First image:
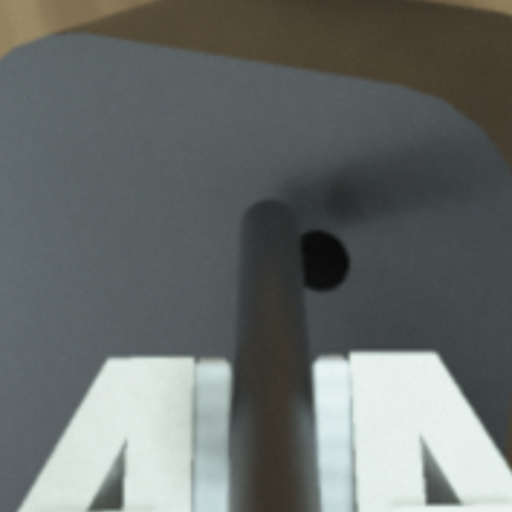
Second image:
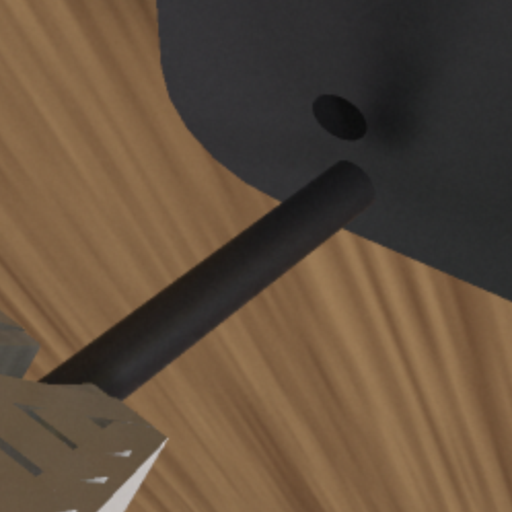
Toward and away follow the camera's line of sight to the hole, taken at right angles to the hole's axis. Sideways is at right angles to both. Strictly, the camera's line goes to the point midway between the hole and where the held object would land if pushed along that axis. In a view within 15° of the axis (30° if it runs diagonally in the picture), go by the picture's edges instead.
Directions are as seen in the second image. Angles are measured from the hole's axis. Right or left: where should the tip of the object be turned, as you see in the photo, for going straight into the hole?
left

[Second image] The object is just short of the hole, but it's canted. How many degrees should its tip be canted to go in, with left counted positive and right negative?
+18°

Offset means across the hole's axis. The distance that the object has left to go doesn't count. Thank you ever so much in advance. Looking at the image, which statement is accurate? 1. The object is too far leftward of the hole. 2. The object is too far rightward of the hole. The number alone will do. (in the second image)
2

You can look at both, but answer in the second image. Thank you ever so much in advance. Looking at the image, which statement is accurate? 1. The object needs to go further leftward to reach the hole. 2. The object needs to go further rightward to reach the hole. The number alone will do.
1

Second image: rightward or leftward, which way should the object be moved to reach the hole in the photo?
leftward

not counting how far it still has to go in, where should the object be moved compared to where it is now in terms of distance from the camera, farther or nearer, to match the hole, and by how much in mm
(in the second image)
nearer, 2 mm

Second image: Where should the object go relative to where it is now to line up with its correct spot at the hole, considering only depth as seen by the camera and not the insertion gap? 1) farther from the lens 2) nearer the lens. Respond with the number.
2

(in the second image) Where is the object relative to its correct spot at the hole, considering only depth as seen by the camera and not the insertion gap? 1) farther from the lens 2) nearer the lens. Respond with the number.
1
